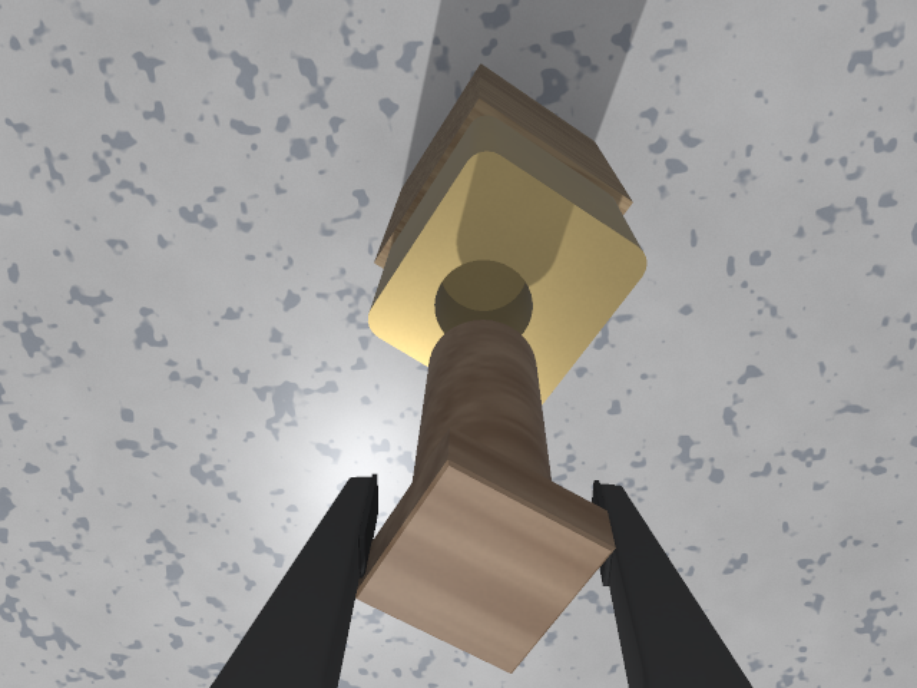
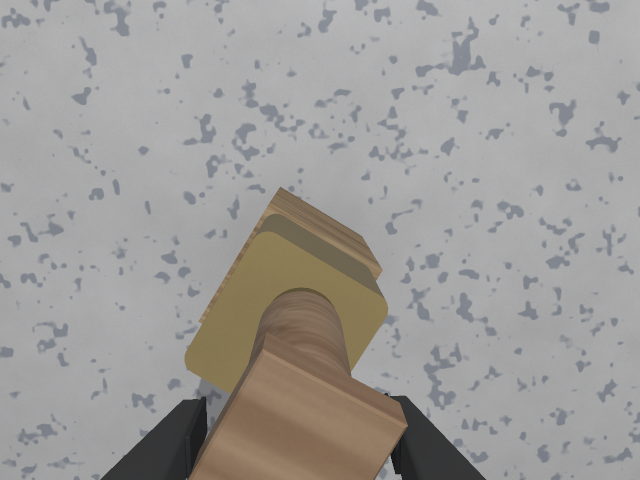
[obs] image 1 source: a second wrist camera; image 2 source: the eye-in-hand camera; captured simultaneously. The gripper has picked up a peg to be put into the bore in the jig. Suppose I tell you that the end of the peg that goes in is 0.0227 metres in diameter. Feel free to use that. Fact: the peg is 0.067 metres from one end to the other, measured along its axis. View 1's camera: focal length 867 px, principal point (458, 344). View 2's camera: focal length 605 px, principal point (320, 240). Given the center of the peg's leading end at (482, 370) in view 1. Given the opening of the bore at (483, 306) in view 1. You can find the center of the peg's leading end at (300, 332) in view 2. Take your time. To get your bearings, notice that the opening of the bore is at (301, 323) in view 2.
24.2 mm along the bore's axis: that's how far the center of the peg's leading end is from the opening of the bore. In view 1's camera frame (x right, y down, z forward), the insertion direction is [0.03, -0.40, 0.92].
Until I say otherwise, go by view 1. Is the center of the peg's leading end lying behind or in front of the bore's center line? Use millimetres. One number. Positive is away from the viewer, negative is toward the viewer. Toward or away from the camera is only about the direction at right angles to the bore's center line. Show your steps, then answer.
View 1: tip at (482, 370), bore at (483, 306)
View 2: tip at (300, 332), bore at (301, 323)
Let g be the gap along the axis, d the offset away from view 1's camera, and s the offset to the right in view 1
s ≈ -0.2 mm
In view 1 it looks 13.2 mm out along the axis: 0.36 g + 0.93 d = 13.2
In view 2 it looks 2.4 mm out along the axis: 0.29 g - 0.96 d + 0.07 s = 2.4
Solving: g = 24.2 mm, d = 4.8 mm
So: 4.8
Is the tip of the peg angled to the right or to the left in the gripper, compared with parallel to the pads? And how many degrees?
0 degrees
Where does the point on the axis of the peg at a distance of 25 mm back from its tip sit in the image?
(482, 428)
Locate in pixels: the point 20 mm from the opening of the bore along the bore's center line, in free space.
(483, 341)
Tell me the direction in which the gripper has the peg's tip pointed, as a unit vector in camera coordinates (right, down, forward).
[0.03, -0.40, 0.92]
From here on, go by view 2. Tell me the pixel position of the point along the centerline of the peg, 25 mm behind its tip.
(299, 365)
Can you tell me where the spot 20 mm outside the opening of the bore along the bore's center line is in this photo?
(300, 344)
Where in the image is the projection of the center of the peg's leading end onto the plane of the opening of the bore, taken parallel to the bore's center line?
(301, 308)
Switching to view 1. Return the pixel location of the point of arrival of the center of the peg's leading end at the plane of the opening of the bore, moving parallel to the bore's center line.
(482, 326)
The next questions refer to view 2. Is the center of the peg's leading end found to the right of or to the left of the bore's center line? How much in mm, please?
0.2 mm left
